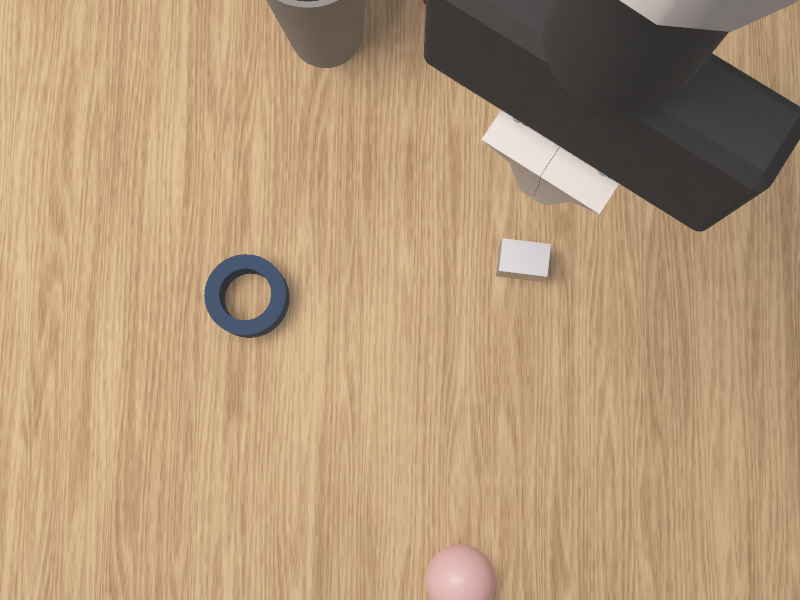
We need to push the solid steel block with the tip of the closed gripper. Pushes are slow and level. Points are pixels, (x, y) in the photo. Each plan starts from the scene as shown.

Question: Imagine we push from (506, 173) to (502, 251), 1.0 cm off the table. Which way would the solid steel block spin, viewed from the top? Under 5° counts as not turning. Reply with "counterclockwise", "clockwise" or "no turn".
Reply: counterclockwise

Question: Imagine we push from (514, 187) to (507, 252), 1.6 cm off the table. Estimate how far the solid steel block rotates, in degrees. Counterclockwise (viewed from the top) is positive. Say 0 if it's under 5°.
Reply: 48

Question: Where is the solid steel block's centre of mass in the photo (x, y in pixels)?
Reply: (522, 260)

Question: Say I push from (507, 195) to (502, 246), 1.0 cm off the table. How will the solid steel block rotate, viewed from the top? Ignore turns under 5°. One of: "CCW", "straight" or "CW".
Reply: CCW

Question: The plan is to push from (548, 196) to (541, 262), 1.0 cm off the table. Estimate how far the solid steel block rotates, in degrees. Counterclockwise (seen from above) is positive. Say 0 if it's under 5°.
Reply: -44

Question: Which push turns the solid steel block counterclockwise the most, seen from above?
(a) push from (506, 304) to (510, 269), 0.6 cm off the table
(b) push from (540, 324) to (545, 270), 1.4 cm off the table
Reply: (b)

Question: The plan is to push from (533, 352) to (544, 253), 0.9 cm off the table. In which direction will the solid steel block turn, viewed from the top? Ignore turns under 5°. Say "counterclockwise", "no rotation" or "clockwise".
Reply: counterclockwise
